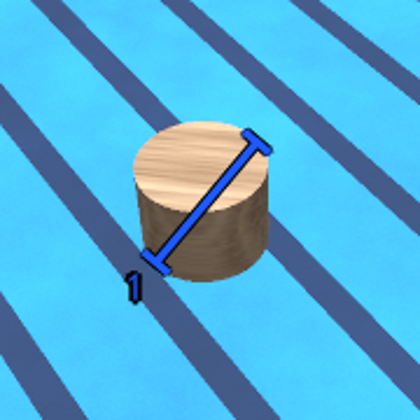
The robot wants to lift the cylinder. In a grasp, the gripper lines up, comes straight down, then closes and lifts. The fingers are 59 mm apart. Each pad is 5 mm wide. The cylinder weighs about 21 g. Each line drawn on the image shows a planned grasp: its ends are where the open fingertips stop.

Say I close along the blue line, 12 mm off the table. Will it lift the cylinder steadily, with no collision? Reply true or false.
true
